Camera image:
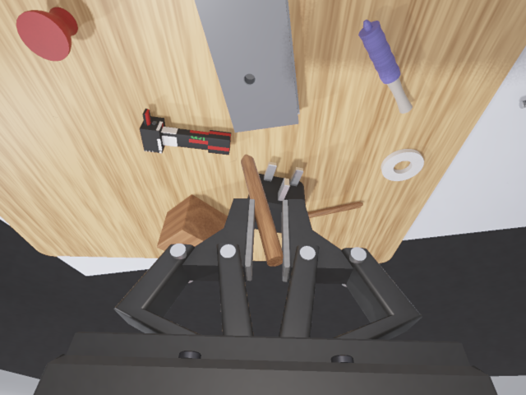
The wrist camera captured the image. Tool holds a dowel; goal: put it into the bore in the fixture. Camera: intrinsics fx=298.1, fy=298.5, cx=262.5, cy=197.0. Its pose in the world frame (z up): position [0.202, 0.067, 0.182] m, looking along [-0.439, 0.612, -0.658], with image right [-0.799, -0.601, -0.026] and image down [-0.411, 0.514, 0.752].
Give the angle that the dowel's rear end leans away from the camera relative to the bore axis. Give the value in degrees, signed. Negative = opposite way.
-3
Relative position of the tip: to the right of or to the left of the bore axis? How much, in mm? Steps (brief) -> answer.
Tip at (245, 155), bore at (249, 79)
Gap along the axis ≈ 62.9 mm
Pushed straight in, it lands at (252, 84)
Its miss has a component of 3.6 px to the right
Scale that way ≈ 1.73 px/mm
Offset = 3.6 / 1.73 = 2.1 mm
Answer: 2.1 mm right
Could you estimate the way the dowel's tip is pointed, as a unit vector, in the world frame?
[0.19, 0.16, -0.97]
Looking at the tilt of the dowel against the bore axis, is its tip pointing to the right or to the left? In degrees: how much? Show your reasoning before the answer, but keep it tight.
Tip at (245, 155)
50 mm back along its center line: (273, 250)
If it were straight, that would be at (236, 254)
The difference has a component of 35.9 px to the right
At about 2.98 px/mm, that's 35.9 / 2.98 = 12.0 mm
Its rear end leans asin(12.0 / 50) = 14° that way, so its tip points to the left
Answer: 14 degrees left
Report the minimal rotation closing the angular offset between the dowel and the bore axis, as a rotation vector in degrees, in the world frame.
[-9, 11, 0]
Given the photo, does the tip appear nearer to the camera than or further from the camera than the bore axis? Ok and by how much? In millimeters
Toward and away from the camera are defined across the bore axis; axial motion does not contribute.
2.9 mm further
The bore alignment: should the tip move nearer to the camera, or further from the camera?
Nearer
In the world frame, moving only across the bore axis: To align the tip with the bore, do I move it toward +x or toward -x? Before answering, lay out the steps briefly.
Move to the right ≈ -2.1 mm, along [-0.87, -0.49, 0.00]
Move further from the camera ≈ -2.9 mm, along [-0.49, 0.87, 0.00]
x: -2.1 × -0.87 + -2.9 × -0.49 = 3.2 mm
Answer: +x
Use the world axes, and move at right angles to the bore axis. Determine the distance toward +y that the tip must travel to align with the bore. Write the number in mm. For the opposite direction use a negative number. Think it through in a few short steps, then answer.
Move to the right ≈ -2.1 mm, along [-0.87, -0.49, 0.00]
Move further from the camera ≈ -2.9 mm, along [-0.49, 0.87, 0.00]
y: -2.1 × -0.49 + -2.9 × 0.87 = -1.5 mm
Answer: -1.5
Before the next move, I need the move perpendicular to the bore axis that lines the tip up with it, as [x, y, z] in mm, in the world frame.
[3.2, -1.5, 0.0]
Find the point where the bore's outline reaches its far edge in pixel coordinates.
(249, 84)
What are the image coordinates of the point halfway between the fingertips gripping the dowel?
(268, 208)
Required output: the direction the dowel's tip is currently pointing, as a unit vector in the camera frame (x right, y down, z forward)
[-0.22, -0.73, 0.65]
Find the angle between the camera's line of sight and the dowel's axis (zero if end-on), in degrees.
41
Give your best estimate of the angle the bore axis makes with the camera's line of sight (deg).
28
